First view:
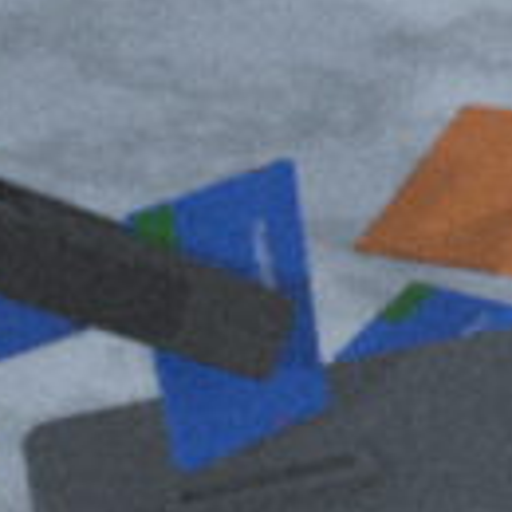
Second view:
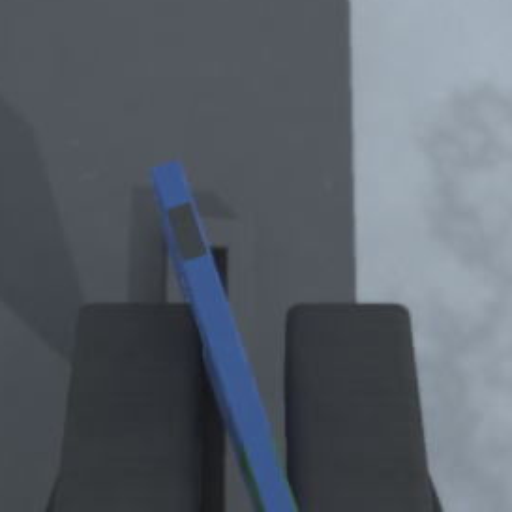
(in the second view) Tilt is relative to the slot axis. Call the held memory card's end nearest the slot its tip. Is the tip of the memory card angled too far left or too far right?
Too far right
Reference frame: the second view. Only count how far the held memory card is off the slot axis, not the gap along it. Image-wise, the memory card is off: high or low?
Low
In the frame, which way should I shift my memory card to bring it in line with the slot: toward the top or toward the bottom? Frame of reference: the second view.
top
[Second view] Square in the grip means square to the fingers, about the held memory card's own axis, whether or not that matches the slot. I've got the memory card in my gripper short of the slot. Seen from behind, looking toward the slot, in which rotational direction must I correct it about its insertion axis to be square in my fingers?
Clockwise
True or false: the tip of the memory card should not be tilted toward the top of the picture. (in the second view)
True
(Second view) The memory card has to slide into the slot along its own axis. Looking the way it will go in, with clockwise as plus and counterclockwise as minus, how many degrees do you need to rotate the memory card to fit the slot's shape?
+20°
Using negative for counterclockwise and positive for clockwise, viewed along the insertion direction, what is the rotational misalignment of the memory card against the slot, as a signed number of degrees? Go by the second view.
-20°
